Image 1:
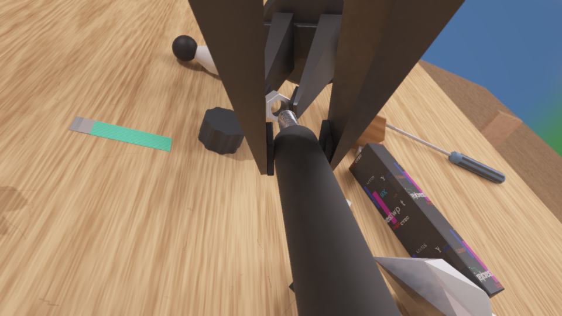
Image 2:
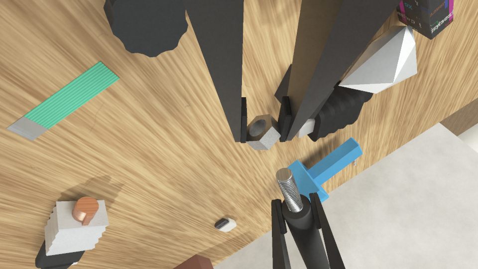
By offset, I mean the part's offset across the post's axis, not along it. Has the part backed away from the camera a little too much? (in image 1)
Yes

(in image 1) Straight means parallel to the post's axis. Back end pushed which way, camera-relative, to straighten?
Away from the camera.

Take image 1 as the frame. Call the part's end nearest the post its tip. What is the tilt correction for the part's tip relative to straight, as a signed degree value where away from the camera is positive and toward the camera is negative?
-6°

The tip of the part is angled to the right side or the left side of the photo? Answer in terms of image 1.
It is angled to the right side.

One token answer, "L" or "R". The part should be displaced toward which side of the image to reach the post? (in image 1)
R

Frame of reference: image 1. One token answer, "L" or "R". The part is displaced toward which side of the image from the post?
L

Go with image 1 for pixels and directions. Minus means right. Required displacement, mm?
-2.1 mm
